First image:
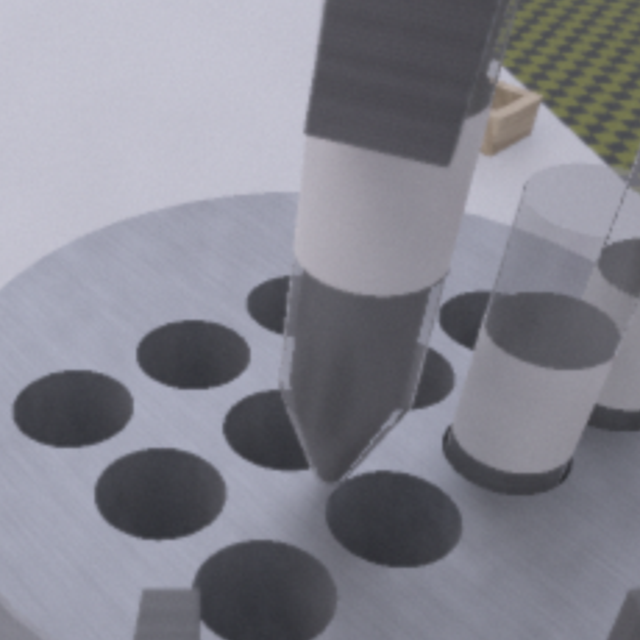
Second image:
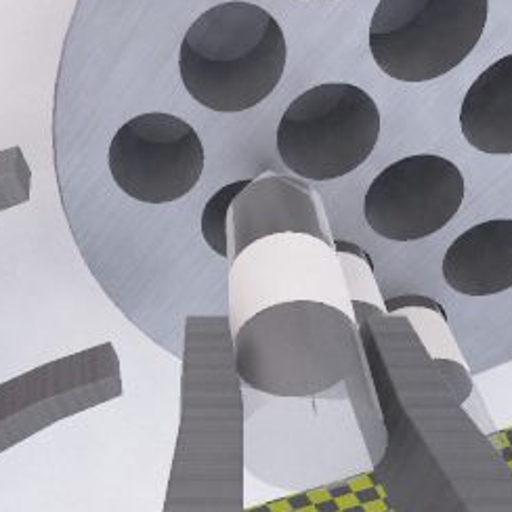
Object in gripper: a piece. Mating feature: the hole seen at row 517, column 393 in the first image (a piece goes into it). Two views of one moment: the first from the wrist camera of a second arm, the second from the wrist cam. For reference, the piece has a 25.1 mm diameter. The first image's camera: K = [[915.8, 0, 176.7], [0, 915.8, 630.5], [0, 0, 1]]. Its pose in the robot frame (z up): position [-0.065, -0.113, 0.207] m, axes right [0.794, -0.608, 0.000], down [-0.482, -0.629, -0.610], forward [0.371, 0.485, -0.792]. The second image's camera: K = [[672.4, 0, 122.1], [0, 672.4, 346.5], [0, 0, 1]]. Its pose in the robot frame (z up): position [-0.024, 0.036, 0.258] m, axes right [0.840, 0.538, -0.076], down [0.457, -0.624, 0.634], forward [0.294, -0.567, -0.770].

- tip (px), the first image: [329, 476]
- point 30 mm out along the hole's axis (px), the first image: [425, 395]
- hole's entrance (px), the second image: [246, 221]
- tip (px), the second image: [268, 181]
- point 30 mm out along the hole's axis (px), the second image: [254, 277]
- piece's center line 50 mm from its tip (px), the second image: [284, 281]
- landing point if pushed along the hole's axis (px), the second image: [267, 177]
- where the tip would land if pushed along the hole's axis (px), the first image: [327, 486]
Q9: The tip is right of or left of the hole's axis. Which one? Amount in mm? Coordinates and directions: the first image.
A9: left, 14.2 mm
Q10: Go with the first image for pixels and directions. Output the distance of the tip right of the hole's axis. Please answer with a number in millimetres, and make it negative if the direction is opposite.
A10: -14.2
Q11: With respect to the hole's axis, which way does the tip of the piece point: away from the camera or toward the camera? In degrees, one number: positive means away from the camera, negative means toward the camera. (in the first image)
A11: 1
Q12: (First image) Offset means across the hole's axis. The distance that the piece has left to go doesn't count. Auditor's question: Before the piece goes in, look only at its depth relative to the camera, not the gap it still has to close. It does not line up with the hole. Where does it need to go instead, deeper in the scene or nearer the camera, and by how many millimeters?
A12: Nearer the camera, 5.4 mm
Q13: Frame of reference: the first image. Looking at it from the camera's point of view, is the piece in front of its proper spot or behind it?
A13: behind
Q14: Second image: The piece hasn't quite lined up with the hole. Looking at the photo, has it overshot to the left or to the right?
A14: It has overshot to the right.
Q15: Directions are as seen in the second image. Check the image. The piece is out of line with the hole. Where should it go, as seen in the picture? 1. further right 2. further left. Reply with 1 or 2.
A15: 2
